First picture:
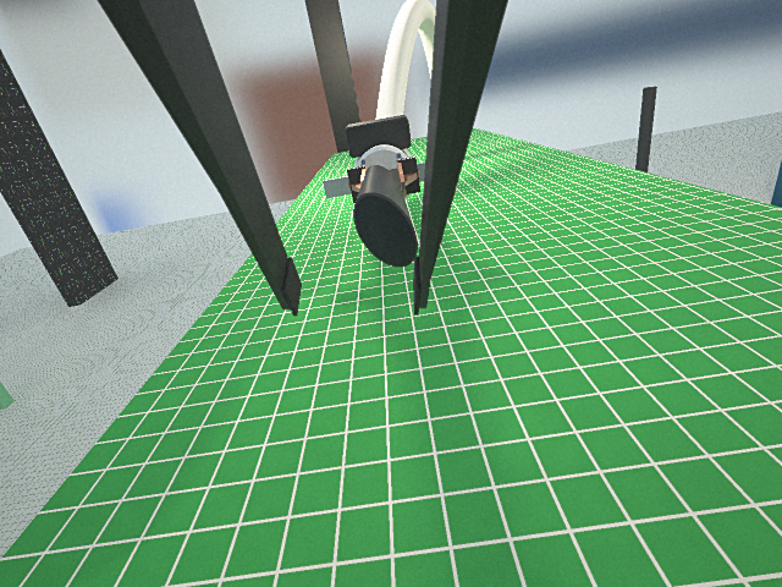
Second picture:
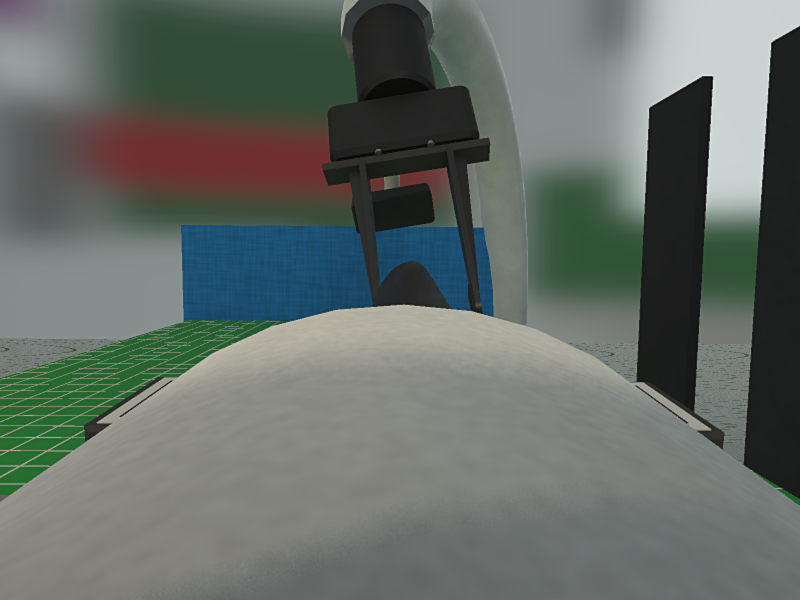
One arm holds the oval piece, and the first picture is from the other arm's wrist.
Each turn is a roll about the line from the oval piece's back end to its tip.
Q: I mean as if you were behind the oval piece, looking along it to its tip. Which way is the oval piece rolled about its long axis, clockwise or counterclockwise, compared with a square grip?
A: clockwise
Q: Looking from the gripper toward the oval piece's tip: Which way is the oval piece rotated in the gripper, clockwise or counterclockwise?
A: clockwise
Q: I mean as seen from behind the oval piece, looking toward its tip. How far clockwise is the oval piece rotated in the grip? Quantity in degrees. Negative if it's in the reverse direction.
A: 25
